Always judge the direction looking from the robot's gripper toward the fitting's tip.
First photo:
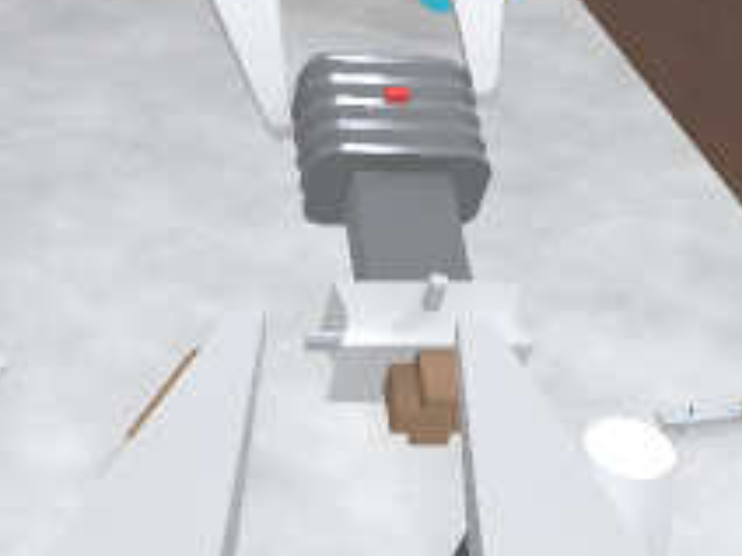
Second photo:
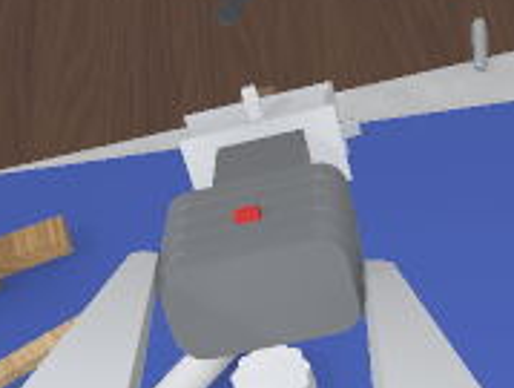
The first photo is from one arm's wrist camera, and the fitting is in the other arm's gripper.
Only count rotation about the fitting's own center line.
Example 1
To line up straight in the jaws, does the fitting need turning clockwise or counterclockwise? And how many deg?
16° clockwise
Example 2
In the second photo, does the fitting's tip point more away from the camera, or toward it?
Away
